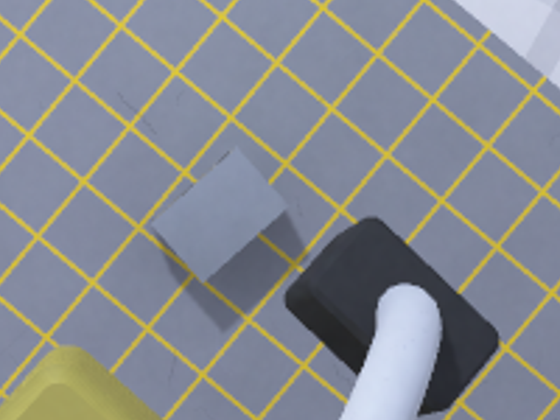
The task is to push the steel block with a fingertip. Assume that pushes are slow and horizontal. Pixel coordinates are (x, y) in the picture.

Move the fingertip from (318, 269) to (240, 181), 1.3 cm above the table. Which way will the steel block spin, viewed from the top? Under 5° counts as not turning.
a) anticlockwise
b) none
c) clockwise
a
